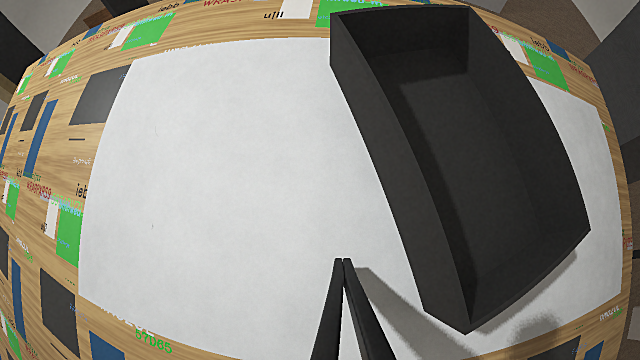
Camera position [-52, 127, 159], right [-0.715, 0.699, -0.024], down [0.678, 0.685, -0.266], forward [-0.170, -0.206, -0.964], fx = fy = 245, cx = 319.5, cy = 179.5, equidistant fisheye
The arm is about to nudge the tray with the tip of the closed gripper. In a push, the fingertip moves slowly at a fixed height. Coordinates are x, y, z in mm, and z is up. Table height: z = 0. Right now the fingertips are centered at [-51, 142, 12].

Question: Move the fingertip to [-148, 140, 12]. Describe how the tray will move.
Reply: It slides along with almost no turn.

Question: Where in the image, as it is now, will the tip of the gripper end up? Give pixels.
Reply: [438, 155]
